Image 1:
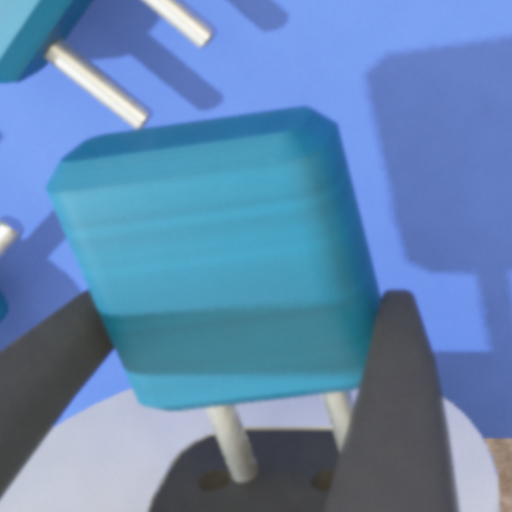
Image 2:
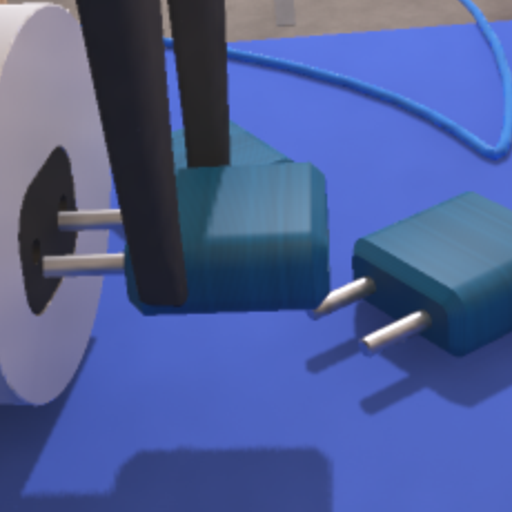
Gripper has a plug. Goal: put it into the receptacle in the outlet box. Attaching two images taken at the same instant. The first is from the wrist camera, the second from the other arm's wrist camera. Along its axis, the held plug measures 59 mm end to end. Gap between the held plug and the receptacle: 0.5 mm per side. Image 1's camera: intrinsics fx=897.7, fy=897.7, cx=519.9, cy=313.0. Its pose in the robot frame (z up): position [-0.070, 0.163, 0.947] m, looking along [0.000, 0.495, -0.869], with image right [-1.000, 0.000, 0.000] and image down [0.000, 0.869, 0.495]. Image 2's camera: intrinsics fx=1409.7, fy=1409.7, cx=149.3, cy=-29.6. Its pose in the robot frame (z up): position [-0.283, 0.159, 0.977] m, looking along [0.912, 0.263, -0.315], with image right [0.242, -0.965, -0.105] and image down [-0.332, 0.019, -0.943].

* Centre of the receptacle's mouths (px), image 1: x=271, y=480
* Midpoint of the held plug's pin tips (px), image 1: x=301, y=469
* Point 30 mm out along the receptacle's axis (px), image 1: x=243, y=326
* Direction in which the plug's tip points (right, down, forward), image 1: [0.14, 0.86, 0.49]
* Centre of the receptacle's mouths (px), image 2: x=50, y=228
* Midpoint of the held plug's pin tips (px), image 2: x=50, y=243
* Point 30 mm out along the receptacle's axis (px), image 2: x=184, y=232
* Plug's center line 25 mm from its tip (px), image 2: x=166, y=238
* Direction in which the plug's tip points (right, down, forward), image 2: [-0.99, 0.07, 0.13]
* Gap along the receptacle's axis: 1.7 mm
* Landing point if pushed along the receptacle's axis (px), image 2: x=43, y=243
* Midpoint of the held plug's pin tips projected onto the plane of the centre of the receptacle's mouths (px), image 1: x=302, y=477
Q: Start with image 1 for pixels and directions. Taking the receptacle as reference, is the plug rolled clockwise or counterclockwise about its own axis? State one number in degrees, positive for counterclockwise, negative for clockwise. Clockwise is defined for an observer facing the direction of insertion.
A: 0
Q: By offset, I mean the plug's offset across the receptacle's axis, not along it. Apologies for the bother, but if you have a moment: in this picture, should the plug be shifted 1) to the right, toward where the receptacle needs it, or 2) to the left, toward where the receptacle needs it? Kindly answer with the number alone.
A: 2
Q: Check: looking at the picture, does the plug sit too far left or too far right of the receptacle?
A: Too far right
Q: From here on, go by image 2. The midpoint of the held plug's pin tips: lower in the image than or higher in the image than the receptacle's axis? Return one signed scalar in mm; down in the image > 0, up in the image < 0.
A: 3.2
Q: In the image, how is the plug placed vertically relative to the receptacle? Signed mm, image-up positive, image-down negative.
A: -3.2 mm
